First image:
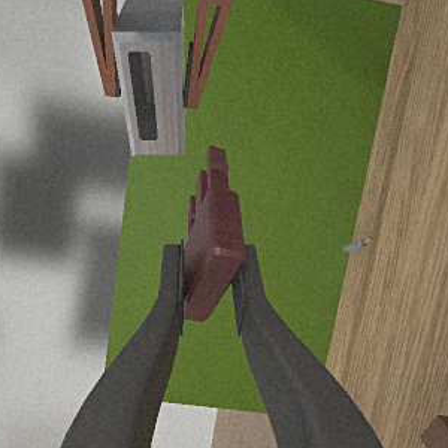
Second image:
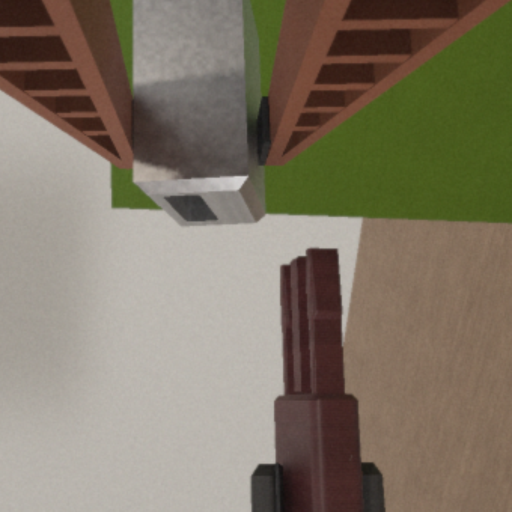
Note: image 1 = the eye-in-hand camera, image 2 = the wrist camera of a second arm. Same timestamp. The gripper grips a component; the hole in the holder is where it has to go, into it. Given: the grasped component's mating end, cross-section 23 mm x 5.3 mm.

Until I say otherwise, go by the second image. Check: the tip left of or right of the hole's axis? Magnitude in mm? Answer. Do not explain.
19 mm right

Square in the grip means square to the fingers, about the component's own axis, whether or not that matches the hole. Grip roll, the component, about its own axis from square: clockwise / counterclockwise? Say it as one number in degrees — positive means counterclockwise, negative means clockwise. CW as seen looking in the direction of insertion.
-18

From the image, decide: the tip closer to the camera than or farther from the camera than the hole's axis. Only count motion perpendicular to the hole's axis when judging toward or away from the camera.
farther

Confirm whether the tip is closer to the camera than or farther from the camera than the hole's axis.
farther

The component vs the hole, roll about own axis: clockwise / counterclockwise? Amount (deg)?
18° clockwise

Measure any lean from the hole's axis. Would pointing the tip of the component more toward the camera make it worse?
No

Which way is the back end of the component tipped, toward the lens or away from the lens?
Toward the lens
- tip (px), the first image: [206, 176]
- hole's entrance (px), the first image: [144, 100]
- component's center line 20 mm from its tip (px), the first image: [207, 218]
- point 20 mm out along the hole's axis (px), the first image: [136, 138]
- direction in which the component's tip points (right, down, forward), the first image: [0.01, -0.78, 0.63]
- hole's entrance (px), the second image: [192, 209]
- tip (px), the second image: [307, 257]
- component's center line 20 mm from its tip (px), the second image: [311, 371]
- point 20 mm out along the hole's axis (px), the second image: [195, 334]
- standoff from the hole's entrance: 6 mm
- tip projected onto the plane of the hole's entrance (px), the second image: [305, 224]
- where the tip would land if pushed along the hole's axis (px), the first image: [205, 165]

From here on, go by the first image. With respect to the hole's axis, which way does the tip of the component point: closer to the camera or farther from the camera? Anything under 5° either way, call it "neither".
neither

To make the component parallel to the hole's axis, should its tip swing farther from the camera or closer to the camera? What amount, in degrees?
2° closer
